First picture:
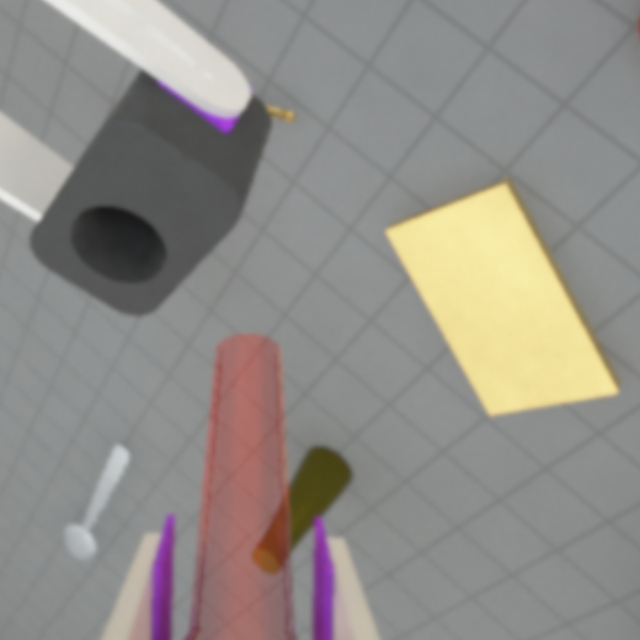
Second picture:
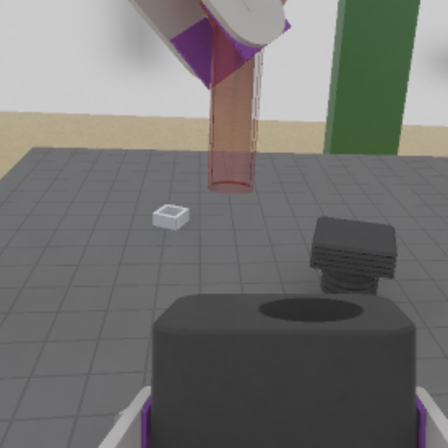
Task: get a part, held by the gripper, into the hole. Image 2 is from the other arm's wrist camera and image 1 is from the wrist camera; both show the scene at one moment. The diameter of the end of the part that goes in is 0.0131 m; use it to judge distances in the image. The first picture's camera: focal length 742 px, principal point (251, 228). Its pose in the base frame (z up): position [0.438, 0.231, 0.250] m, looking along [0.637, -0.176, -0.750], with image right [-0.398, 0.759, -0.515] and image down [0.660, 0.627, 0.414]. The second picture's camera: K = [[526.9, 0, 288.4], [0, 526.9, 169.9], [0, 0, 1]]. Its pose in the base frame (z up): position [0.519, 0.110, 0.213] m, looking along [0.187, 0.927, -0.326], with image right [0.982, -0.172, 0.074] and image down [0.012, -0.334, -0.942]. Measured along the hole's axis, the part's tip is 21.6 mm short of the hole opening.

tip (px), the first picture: (248, 351)
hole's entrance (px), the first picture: (118, 245)
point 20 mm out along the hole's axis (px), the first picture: (78, 320)
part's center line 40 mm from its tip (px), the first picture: (242, 622)
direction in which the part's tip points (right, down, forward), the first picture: [0.02, -0.74, 0.68]
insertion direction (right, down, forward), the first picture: [0.20, -0.61, 0.76]
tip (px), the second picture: (230, 189)
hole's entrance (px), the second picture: (310, 308)
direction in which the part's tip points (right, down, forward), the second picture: [-0.02, 0.96, -0.27]
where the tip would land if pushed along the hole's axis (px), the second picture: (229, 284)
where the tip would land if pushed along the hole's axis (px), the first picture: (272, 264)
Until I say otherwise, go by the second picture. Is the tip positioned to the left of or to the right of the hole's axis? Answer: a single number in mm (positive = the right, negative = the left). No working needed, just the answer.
-16
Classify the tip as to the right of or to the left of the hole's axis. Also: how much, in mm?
left, 16 mm
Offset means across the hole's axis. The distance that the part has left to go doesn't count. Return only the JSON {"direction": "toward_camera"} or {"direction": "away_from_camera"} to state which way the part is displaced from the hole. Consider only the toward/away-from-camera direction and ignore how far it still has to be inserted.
{"direction": "away_from_camera"}
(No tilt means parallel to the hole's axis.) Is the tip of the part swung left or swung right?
It's swung left.
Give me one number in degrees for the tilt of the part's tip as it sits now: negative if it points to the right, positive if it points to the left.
+2°
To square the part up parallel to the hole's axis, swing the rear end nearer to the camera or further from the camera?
nearer
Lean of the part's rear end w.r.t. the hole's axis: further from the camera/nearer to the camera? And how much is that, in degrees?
further, 13 deg
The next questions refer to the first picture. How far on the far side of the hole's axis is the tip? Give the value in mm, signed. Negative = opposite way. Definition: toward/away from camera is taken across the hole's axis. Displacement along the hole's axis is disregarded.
-10
